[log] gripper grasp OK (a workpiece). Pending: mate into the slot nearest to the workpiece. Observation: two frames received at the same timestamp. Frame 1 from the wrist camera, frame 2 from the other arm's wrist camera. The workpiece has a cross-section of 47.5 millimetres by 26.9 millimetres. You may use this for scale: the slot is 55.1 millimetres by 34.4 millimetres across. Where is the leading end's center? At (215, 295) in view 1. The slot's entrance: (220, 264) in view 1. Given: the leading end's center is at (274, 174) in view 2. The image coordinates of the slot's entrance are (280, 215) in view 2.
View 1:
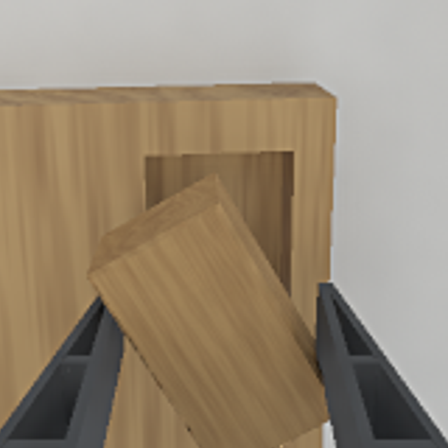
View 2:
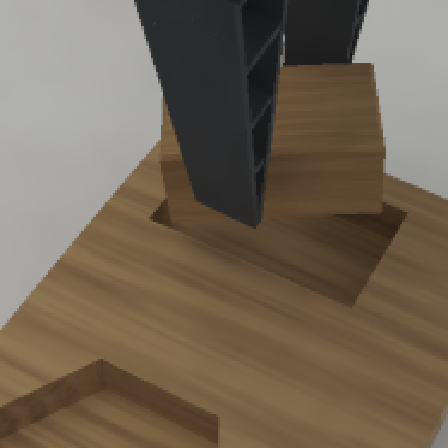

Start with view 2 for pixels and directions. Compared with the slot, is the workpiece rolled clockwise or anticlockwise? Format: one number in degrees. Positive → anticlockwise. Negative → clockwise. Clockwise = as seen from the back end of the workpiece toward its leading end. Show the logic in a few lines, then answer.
Across its leading end, its midline runs from (177, 180) to (371, 170)
Matched to the slot, that would run from (190, 144) to (363, 208)
So it's rolled about 29° anticlockwise
=> 29
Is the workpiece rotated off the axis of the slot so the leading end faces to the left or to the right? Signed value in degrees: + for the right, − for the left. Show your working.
Leading end at (274, 174)
10 mm back along its center line: (272, 145)
If it were straight, that would be at (276, 144)
The difference has a component of 3.8 px to the left
At about 4.43 px/mm, that's 3.8 / 4.43 = 0.9 mm
Its back end leans asin(0.9 / 10) = 5° that way, so its leading end points to the right
=> 5
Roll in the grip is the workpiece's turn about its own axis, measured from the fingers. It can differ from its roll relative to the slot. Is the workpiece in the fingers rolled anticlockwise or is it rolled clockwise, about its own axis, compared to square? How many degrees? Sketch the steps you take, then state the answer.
Across its leading end, its midline runs from (177, 180) to (371, 170)
Square in the fingers, that would run from (190, 144) to (363, 208)
So it's rolled about 30° anticlockwise
=> Anticlockwise, 30°
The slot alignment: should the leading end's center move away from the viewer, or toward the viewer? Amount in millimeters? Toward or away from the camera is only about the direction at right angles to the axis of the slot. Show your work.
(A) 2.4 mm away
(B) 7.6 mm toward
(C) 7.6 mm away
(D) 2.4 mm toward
View 2: leading end at (274, 174), slot at (280, 215)
View 1: leading end at (215, 295), slot at (220, 264)
Let g be the gap along the axis, d the offset away from view 2's camera, and s the offset to the right in view 2
s ≈ -2.1 mm
In view 2 it looks 9.2 mm out along the axis: 0.67 g + 0.74 d = 9.2
In view 1 it looks -2.7 mm across the axis (right is positive): 0.99 d + 0.17 s = -2.7
Solving: g = 16.3 mm, d = -2.4 mm
=> A
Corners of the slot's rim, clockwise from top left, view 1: (144, 156), (294, 150), (289, 362), (150, 372)
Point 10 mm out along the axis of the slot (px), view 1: (226, 284)
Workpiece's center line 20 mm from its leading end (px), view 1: (218, 341)
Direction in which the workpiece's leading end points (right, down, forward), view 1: [-0.03, -0.19, 0.98]
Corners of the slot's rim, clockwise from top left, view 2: (217, 134), (408, 212), (351, 308), (148, 219)
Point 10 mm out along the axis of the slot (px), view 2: (282, 187)
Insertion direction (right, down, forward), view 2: [0.01, 0.55, 0.83]
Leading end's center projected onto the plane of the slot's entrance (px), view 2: (271, 221)
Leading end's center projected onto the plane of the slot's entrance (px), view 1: (207, 262)
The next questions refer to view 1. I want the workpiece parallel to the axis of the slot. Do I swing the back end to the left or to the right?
Right
